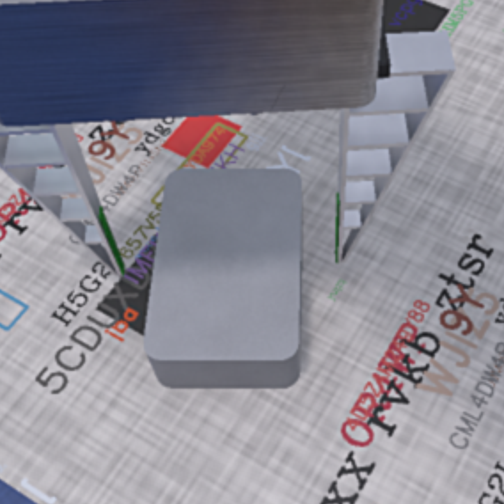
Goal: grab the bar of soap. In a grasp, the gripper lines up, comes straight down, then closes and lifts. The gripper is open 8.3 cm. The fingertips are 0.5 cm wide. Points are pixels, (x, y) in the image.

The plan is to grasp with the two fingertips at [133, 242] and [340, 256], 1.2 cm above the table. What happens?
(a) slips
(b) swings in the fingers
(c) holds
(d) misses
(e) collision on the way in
c
